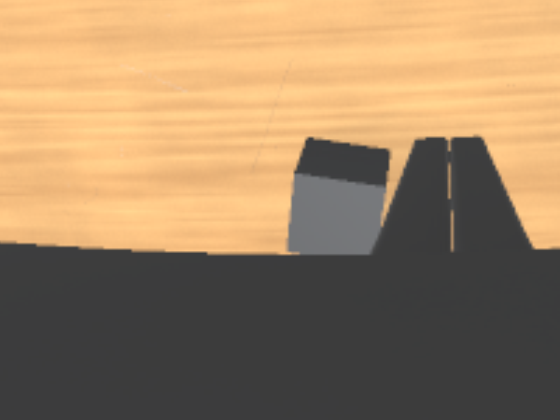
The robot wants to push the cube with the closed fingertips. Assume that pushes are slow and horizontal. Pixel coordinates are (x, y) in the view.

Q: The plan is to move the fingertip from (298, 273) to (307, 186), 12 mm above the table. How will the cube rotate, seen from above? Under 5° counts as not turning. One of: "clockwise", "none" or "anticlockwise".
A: clockwise
